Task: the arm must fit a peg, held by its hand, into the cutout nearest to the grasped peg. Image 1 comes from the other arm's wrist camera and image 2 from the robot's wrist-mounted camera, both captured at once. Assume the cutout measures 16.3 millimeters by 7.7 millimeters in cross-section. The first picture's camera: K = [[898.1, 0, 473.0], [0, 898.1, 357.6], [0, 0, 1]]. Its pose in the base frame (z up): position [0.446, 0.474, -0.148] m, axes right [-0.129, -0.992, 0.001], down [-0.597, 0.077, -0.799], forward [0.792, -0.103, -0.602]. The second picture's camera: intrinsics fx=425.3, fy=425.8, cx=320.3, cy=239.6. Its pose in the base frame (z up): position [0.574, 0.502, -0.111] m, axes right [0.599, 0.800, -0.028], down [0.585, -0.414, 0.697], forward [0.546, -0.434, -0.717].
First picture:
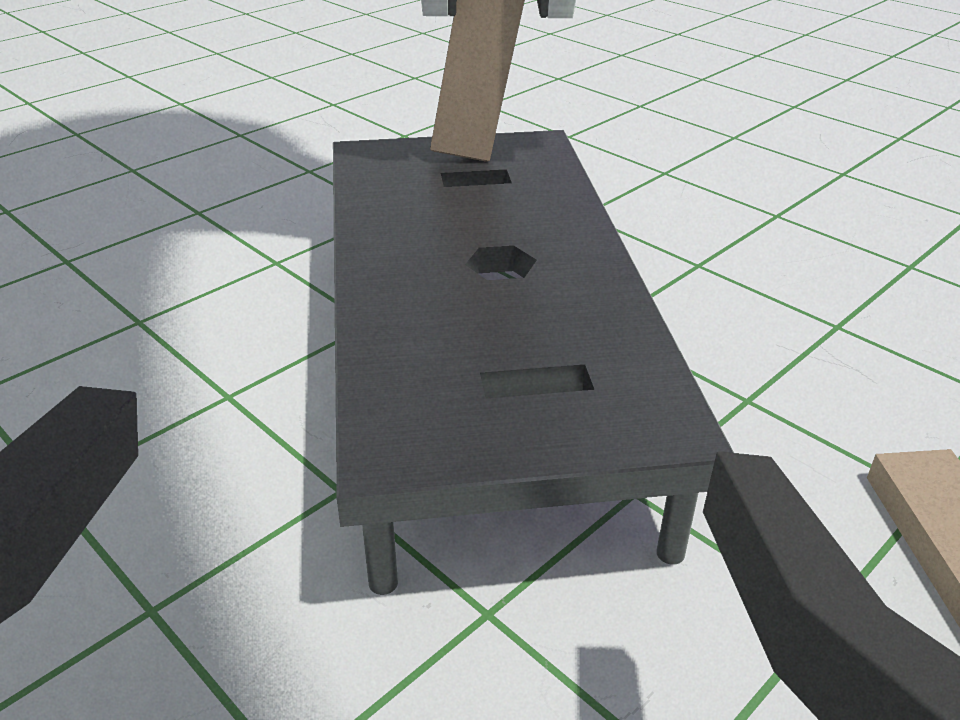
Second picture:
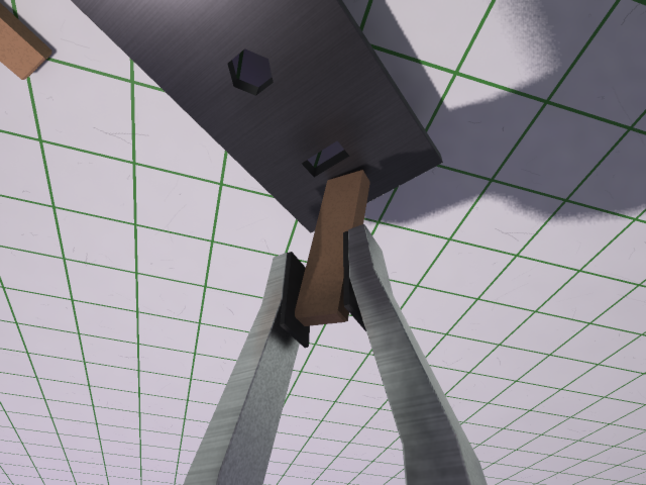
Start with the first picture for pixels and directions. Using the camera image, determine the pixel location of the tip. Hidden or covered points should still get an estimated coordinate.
(459, 152)
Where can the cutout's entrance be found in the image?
(475, 178)
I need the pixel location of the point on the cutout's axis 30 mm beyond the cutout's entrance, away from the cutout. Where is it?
(476, 52)
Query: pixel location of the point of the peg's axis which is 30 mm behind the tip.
(483, 31)
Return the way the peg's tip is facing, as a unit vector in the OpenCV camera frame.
[-0.19, 0.80, 0.57]
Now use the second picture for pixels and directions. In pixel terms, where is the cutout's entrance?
(325, 159)
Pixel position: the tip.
(348, 179)
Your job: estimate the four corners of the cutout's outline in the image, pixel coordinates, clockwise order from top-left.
(301, 163), (337, 140), (349, 155), (314, 177)
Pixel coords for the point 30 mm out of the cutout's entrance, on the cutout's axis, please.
(323, 213)
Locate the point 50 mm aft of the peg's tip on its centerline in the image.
(325, 292)
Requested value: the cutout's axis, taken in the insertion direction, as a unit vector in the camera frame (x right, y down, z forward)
[0.03, -0.70, 0.72]
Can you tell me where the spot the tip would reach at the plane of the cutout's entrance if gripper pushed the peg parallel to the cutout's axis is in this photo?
(348, 177)
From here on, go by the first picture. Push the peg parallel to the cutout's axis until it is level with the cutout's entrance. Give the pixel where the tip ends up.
(459, 158)
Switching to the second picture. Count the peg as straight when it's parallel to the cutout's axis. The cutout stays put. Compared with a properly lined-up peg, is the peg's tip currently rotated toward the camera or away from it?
The tip is rotated 7° toward the camera.
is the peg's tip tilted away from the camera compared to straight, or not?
no
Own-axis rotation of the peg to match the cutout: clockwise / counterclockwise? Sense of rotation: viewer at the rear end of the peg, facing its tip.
Counterclockwise
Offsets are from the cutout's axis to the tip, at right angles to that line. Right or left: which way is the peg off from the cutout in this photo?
It's off to the right.
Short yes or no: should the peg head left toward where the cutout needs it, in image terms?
Yes
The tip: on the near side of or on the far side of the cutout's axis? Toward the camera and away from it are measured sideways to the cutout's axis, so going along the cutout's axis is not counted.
Far side
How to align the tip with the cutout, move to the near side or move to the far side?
Near side
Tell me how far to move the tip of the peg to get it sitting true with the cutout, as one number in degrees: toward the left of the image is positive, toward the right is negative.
9°
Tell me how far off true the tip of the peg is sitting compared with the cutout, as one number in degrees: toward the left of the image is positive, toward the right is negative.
-9°
